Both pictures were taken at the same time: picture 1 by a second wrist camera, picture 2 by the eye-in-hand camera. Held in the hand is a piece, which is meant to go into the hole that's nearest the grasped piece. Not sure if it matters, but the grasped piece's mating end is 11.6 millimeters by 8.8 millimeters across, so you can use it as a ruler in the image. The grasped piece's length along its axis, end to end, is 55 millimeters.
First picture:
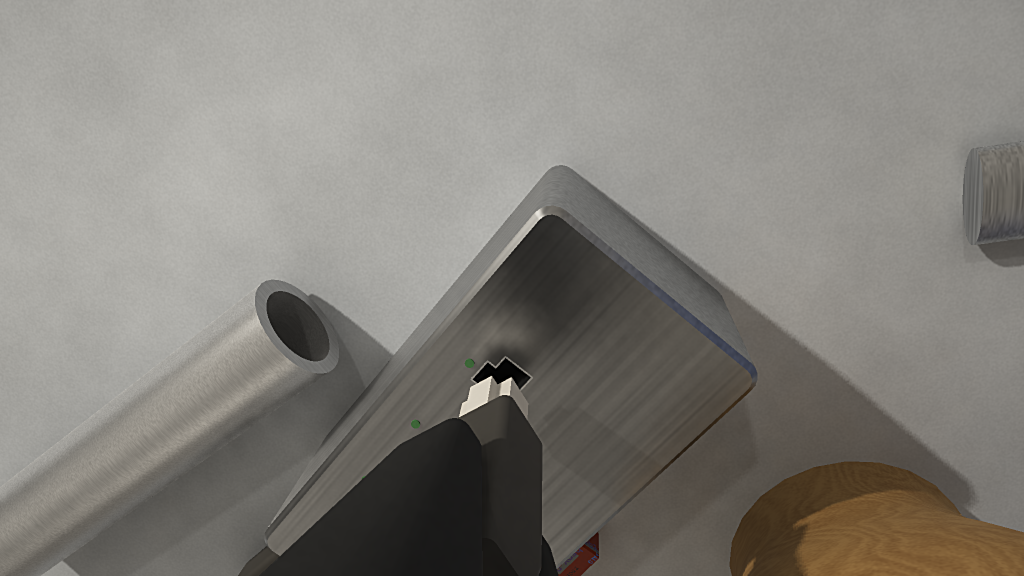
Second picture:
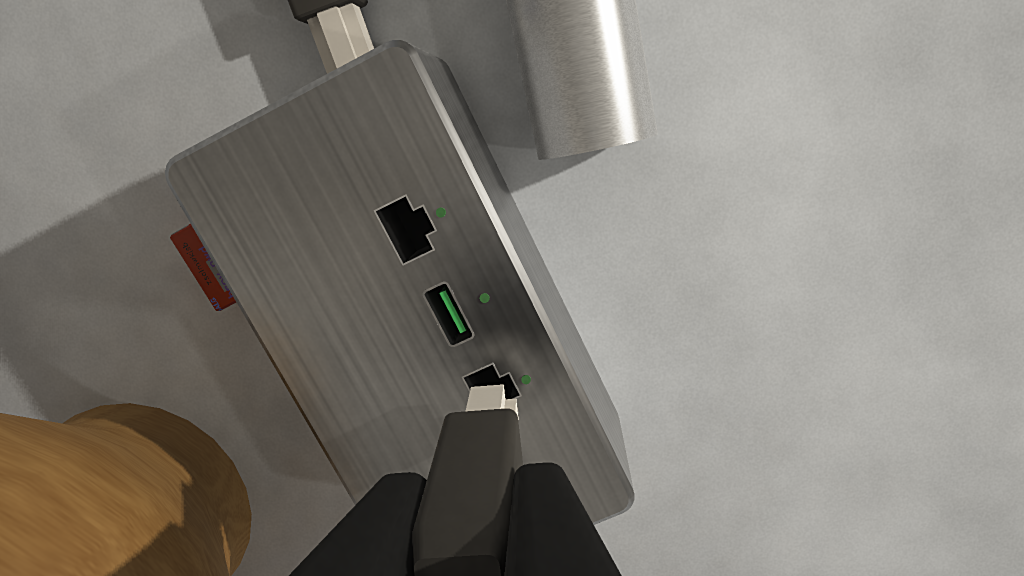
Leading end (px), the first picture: (495, 402)
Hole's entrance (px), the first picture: (500, 386)
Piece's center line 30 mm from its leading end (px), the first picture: (483, 483)
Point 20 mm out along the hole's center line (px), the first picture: (488, 435)
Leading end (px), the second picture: (490, 411)
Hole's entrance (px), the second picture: (490, 395)
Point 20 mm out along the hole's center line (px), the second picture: (481, 433)
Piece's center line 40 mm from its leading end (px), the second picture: (472, 530)
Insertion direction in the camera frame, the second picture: [0.05, -0.24, 0.97]
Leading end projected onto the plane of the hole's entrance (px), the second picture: (494, 395)
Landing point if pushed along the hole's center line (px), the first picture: (500, 383)
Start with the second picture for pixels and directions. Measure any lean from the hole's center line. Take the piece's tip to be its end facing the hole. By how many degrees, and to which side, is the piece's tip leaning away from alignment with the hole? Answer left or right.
2 degrees, left
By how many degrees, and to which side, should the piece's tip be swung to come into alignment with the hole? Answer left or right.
2 degrees, right
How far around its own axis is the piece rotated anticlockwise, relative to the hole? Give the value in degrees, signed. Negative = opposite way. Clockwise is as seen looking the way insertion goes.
-21
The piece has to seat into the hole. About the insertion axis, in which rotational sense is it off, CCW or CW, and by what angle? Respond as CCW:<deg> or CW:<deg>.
CW:21
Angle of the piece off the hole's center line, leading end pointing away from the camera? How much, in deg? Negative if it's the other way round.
-4
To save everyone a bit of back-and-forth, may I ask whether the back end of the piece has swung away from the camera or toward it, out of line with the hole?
Away
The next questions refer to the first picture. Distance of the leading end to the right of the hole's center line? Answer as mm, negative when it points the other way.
0
